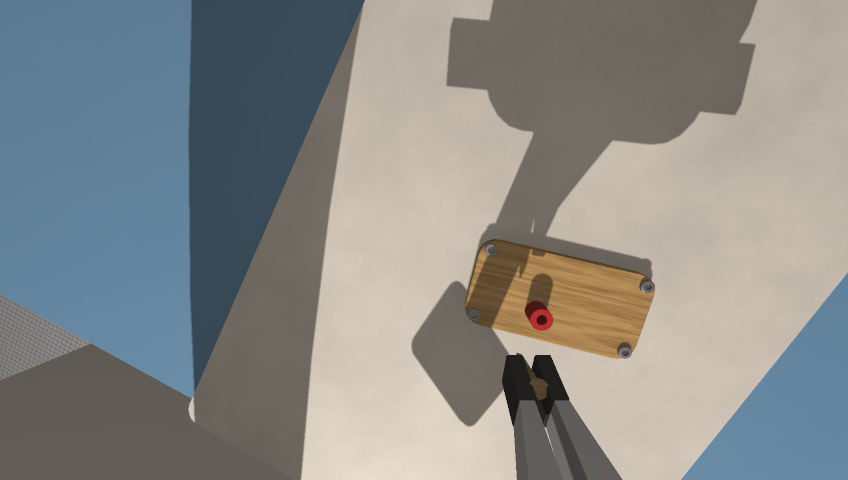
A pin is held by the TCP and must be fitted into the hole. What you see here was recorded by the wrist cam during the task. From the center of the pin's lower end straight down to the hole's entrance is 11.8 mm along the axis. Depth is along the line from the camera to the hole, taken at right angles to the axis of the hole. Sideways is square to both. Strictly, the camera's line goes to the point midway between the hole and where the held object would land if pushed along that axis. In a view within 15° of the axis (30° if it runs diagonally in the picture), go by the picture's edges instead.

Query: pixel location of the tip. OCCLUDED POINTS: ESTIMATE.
(517, 353)

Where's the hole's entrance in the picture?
(541, 320)

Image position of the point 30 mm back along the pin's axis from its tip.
(536, 385)

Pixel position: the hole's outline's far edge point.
(544, 324)

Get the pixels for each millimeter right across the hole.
2.1

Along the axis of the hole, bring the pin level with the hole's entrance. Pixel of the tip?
(512, 341)

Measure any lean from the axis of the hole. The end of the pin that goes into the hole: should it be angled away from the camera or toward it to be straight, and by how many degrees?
Toward the camera, 4°

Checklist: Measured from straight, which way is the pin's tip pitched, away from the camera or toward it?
The tip is pitched 4° away from the camera.

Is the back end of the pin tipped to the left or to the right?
right

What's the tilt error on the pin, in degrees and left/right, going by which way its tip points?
5° left

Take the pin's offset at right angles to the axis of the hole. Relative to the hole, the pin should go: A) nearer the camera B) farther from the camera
A

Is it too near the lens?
No
